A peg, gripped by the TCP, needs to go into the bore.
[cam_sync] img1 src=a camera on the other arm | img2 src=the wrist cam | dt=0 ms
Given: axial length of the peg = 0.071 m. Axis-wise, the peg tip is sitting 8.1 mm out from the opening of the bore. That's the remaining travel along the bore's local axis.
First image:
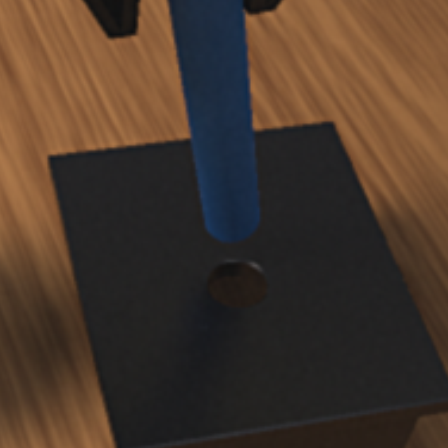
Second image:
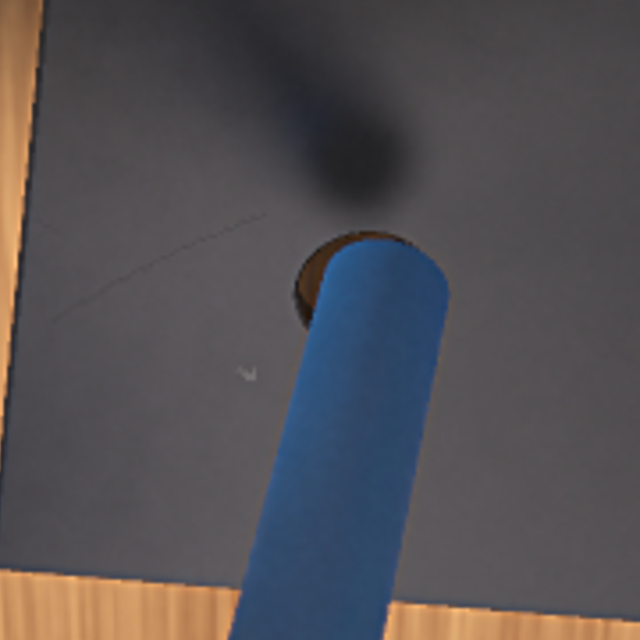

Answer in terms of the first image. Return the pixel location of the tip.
(232, 218)
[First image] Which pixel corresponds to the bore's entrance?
(237, 283)
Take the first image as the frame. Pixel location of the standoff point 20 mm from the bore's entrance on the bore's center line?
(254, 179)
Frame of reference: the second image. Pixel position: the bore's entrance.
(365, 293)
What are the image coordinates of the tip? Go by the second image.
(386, 288)
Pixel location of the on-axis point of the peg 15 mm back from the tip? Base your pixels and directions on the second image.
(348, 452)
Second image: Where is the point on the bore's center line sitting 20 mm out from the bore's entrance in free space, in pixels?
(399, 469)
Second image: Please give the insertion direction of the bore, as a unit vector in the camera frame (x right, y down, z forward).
[0.00, -0.45, 0.89]
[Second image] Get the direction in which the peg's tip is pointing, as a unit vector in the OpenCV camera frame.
[0.24, -0.57, 0.78]
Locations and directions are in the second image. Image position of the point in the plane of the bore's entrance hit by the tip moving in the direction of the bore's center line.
(372, 224)
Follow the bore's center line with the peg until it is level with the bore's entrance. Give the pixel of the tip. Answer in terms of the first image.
(226, 257)
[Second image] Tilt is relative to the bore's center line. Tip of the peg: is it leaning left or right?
Right.
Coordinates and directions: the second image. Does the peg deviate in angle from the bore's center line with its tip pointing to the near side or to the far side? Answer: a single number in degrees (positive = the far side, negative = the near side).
-6
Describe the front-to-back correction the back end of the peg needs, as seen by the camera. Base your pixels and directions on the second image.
Leaning toward the camera
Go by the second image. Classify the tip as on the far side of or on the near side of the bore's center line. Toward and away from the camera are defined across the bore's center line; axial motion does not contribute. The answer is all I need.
near side
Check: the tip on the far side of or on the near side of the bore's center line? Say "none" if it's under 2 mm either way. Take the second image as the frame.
near side
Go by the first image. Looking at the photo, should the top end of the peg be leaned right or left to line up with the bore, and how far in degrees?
Right, 8°
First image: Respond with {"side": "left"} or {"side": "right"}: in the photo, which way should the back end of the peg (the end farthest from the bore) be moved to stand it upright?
{"side": "right"}
